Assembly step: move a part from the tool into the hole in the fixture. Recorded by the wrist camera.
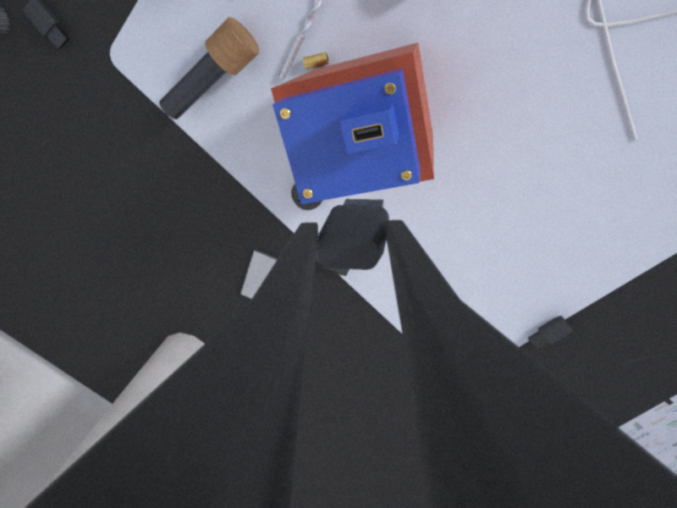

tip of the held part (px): (364, 205)
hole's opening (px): (367, 133)
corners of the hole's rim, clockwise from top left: (352, 130), (380, 124), (382, 135), (355, 141)
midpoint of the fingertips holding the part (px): (351, 227)
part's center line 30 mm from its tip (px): (349, 246)
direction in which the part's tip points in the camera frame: [0.18, -0.44, 0.88]

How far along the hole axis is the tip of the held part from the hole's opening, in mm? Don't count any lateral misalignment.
Can't tell exactly when looking along the axis: about 61 to 83 mm. A side view would help.
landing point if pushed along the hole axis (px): (384, 150)

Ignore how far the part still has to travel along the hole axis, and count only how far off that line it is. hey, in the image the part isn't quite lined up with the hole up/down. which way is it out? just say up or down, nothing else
down

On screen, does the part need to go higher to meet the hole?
Yes

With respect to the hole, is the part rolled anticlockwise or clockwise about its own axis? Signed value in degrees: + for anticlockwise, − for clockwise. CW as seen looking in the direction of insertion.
-12

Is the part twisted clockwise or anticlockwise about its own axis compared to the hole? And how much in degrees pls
clockwise, 12°

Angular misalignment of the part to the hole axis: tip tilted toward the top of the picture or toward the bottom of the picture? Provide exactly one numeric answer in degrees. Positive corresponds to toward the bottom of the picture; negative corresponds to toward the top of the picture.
0
